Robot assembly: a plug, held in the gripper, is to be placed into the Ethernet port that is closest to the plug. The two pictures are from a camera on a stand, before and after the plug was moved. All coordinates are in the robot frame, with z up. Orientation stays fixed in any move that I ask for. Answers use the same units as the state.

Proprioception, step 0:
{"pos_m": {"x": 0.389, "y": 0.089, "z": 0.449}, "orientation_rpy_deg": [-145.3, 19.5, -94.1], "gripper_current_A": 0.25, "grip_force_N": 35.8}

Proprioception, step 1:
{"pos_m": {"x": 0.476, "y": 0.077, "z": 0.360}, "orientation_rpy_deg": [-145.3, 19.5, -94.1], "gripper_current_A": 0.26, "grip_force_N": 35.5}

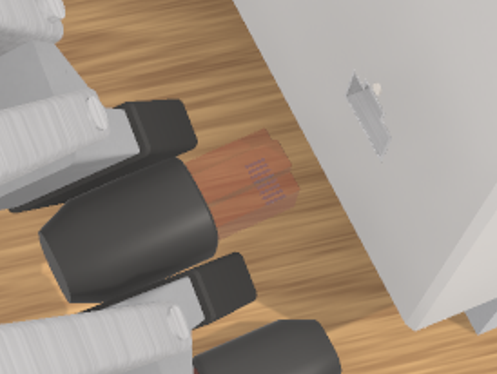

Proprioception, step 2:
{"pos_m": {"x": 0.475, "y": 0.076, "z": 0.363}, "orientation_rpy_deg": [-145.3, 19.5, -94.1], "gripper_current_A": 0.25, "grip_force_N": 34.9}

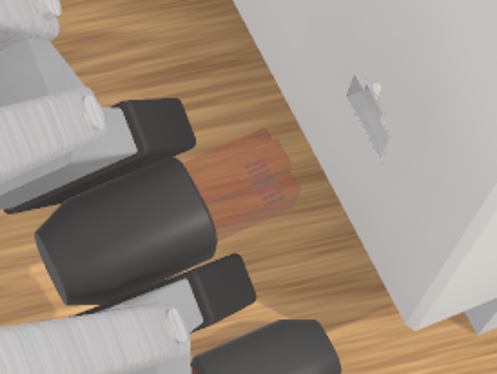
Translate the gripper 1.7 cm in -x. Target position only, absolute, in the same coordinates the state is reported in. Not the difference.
{"x": 0.458, "y": 0.076, "z": 0.363}
